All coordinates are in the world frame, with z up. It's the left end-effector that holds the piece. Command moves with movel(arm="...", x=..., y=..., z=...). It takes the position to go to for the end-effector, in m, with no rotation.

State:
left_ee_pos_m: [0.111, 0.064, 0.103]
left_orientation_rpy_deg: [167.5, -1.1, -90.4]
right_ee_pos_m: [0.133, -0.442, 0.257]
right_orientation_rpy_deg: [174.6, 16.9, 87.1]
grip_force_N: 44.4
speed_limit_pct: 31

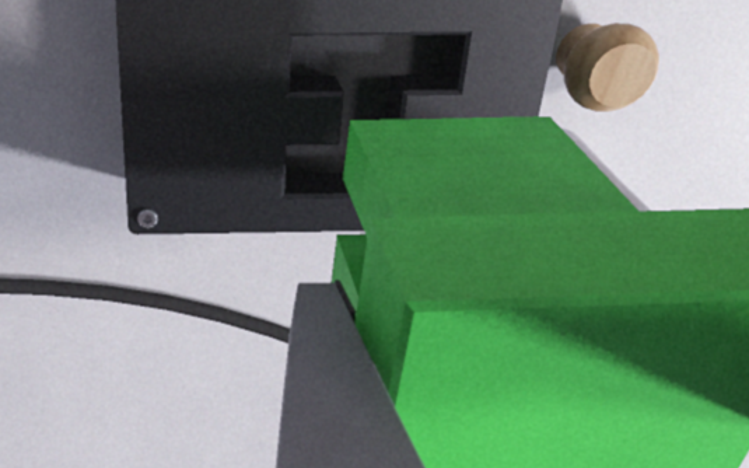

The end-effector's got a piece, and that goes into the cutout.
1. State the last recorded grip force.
44.4 N

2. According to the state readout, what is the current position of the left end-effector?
[0.111, 0.064, 0.103]
